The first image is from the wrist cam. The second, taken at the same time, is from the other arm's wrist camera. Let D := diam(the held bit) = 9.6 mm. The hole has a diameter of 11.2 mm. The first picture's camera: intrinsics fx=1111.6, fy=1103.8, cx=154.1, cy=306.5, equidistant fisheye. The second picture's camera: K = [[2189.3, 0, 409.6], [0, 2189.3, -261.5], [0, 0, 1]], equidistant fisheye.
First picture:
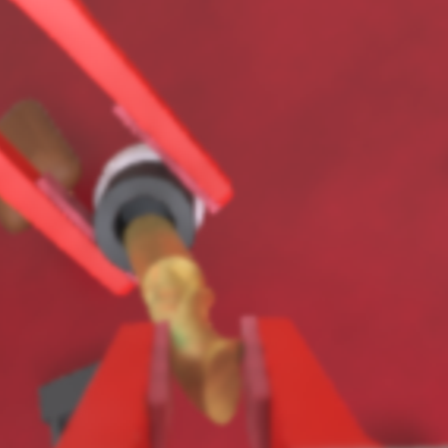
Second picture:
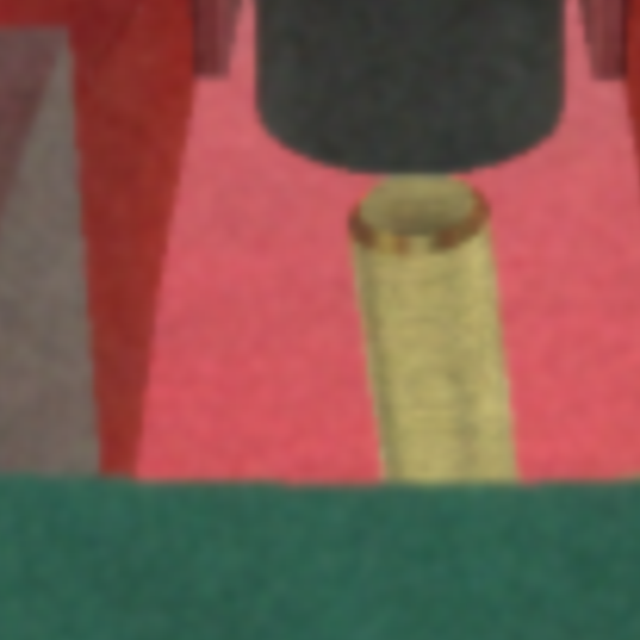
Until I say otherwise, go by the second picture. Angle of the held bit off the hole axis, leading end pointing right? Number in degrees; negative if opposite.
-6
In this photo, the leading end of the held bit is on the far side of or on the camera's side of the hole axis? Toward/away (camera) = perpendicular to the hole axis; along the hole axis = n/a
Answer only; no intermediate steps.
Far side
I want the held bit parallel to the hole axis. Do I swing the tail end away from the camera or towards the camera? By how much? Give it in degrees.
Towards, 6°
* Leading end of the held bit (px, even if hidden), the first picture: [149, 239]
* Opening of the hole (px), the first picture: [144, 226]
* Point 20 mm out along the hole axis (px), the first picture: [139, 250]
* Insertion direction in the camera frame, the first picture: [0.03, -0.28, 0.96]
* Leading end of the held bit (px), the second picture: [416, 203]
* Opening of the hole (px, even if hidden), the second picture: [410, 111]
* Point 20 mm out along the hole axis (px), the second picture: [410, 376]
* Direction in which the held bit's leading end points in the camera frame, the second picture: [-0.10, -0.93, -0.36]
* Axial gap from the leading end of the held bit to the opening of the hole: 7.4 mm
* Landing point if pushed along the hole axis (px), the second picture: [416, 102]
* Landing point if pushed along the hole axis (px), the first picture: [151, 230]
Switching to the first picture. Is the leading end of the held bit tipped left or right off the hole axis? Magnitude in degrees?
Left, 8°
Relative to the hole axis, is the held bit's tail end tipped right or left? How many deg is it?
Right, 8°
